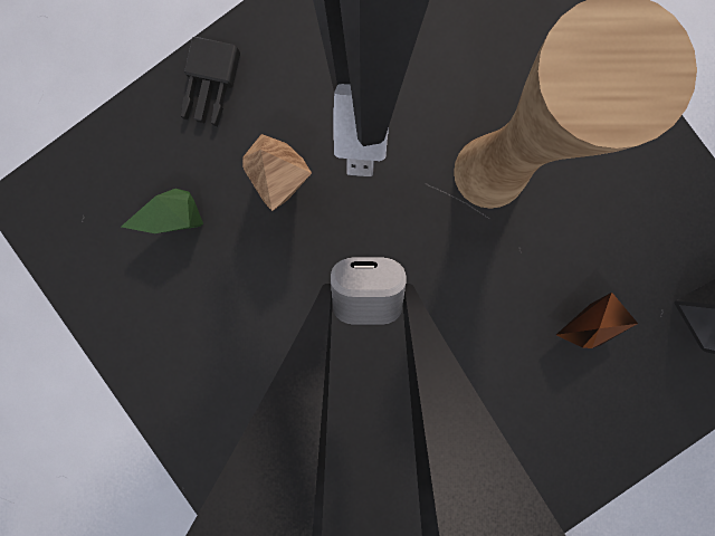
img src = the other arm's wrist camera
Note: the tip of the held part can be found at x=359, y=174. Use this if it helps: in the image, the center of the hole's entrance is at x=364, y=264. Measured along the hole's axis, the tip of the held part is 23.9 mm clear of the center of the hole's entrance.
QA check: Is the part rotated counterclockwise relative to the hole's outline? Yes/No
No
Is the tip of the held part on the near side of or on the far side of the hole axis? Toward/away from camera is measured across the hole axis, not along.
far side
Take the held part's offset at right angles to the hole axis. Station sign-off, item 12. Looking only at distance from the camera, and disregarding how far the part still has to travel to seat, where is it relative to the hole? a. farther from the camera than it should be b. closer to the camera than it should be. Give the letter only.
a
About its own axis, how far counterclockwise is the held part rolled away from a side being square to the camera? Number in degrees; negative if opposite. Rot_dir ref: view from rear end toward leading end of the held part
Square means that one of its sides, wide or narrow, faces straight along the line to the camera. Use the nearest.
-4
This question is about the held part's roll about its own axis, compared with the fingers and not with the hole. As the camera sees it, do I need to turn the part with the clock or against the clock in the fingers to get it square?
against
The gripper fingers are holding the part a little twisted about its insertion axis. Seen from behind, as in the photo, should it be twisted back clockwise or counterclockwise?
Counterclockwise
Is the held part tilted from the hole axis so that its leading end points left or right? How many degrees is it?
left, 2°
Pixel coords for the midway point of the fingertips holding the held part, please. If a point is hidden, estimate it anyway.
x=361, y=132
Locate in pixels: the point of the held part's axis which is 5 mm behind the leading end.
x=360, y=159
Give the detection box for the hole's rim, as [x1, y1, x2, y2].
[350, 261, 377, 268]
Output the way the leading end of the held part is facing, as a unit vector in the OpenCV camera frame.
[-0.03, 0.71, 0.71]
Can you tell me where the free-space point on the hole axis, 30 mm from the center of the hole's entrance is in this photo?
x=365, y=185
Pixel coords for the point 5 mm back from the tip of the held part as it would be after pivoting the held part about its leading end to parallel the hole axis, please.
x=359, y=159
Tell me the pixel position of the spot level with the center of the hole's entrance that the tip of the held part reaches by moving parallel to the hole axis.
x=359, y=234
